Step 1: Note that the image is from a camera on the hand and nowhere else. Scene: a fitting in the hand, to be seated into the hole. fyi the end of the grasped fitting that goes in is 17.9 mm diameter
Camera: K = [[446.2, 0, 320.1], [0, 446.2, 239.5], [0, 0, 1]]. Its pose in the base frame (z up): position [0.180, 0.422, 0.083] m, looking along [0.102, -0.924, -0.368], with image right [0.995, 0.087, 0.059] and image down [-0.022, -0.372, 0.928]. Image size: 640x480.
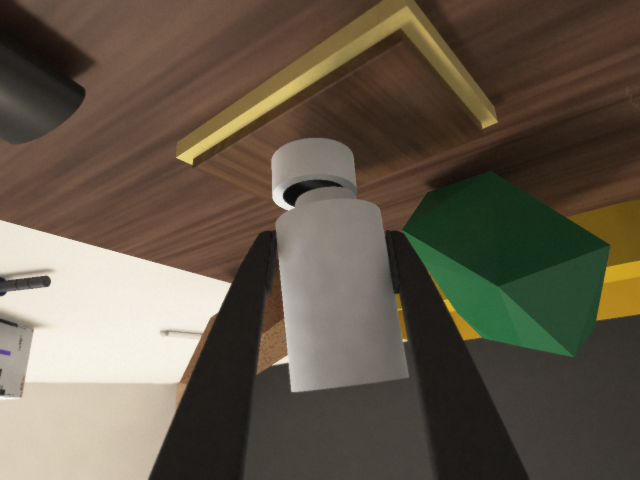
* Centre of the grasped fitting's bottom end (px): (325, 199)
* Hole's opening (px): (314, 195)
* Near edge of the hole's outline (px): (313, 180)
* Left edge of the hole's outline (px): (284, 197)
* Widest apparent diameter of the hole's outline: 61 px
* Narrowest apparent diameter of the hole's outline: 28 px
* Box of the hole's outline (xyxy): [284, 180, 345, 208]
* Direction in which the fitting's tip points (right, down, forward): [-0.12, -0.95, 0.30]
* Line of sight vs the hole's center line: 63°
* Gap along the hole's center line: 2 mm
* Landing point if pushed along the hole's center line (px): (324, 191)
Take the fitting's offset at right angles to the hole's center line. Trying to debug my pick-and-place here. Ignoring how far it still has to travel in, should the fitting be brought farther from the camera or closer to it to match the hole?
Farther
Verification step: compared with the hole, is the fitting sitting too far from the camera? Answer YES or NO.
NO
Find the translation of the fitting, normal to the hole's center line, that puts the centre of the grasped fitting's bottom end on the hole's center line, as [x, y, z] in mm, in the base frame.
[-2.8, -2.4, 0.0]
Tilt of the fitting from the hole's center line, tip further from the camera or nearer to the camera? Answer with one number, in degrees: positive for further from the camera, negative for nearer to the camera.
-4
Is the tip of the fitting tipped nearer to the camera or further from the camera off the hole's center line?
Nearer
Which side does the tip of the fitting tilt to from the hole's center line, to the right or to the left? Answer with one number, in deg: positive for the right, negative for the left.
-3
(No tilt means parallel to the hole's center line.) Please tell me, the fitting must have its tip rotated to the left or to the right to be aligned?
To the right.
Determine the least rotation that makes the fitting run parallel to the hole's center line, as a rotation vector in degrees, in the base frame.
[-4, -4, 0]
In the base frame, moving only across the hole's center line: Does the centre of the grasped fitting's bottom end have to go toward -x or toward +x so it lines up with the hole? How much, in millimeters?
3 mm -x
